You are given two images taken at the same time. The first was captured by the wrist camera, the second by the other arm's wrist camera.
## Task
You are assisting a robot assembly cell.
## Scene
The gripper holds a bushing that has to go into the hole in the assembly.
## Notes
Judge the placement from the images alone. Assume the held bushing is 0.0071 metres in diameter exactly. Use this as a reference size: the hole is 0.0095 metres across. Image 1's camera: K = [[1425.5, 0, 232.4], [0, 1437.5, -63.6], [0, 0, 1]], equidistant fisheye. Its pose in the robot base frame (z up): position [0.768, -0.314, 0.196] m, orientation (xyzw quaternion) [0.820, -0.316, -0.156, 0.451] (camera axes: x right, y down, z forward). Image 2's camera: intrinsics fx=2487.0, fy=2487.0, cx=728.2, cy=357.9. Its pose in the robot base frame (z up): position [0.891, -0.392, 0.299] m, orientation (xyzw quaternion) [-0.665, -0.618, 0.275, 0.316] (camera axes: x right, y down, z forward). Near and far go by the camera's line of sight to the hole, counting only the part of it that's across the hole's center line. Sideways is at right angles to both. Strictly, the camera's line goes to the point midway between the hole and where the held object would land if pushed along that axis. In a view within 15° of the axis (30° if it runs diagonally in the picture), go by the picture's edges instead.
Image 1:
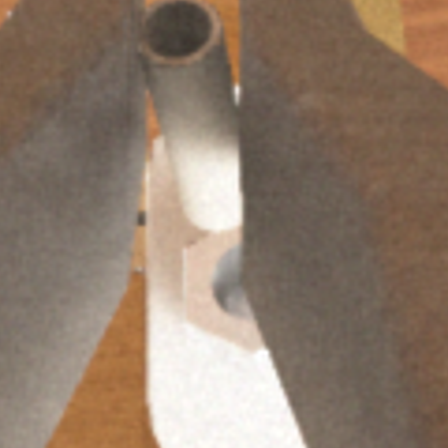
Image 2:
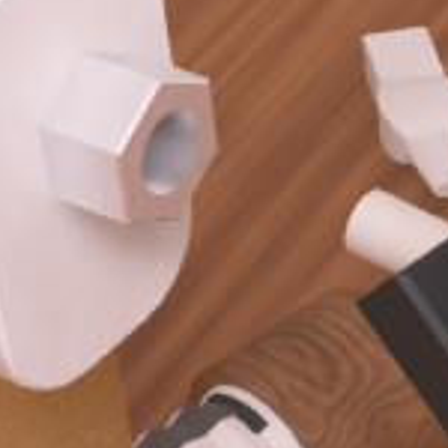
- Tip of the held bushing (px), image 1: (218, 197)
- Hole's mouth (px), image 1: (253, 280)
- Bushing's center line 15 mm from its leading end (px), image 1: (198, 116)
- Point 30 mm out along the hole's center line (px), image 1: (209, 174)
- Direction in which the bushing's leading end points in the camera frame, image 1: [0.10, 0.61, 0.78]
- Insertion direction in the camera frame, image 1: [0.15, 0.53, 0.83]
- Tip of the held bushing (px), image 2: (366, 221)
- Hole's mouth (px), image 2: (170, 151)
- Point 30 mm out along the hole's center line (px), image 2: (408, 238)
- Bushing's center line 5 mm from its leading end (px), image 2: (406, 240)
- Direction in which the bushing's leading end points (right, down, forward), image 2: [-0.85, -0.41, 0.31]
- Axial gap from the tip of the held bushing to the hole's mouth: 24.9 mm
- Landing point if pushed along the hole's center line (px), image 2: (170, 150)
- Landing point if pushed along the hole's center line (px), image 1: (253, 282)

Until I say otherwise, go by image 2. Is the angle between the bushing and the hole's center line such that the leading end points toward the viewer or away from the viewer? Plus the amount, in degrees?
Toward, 2°

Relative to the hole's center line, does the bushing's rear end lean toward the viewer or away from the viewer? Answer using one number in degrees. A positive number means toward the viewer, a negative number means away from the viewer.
-2

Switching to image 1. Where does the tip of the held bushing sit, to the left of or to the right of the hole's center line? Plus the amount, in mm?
Left, 0.1 mm

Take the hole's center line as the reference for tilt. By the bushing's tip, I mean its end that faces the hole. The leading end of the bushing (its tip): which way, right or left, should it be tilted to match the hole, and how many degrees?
Right, 4°
